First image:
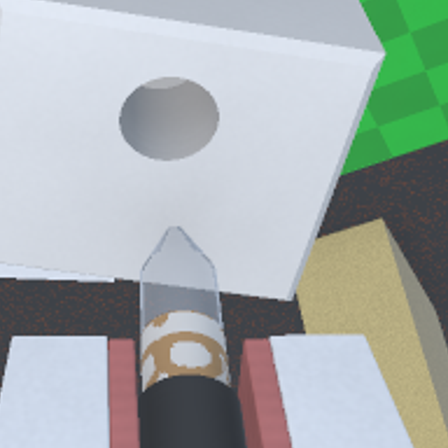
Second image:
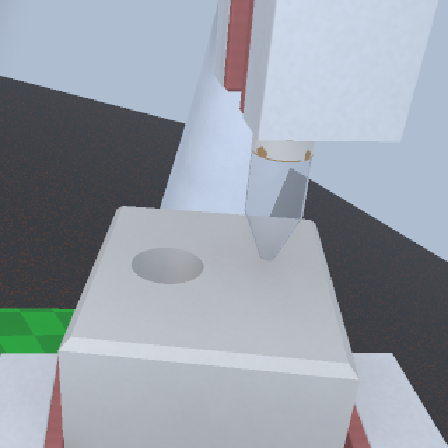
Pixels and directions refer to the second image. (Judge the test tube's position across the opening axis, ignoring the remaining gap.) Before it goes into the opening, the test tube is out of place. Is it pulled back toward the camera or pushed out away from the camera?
Pushed out

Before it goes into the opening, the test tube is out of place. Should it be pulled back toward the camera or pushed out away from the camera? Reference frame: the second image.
Pulled back

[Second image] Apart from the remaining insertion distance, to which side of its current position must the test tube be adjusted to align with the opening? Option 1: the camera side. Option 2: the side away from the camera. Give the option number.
1

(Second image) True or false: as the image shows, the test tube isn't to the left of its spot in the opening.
True

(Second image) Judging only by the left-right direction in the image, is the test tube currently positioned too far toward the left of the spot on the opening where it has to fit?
No

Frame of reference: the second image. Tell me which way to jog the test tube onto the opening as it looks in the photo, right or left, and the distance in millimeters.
Left, 14.6 millimeters
